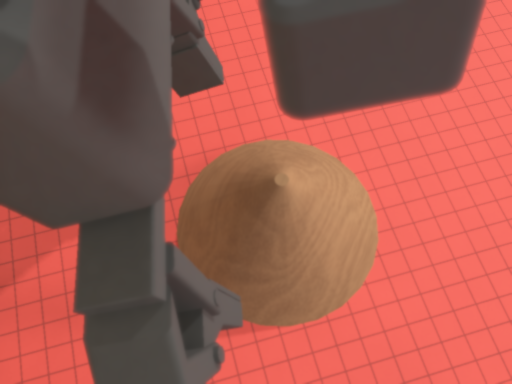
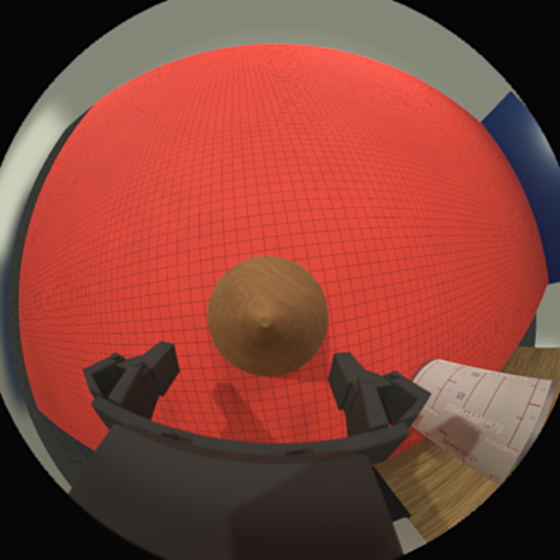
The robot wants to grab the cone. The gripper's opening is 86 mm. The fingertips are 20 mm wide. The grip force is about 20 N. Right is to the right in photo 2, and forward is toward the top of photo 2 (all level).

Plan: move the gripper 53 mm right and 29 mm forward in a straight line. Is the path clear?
No.
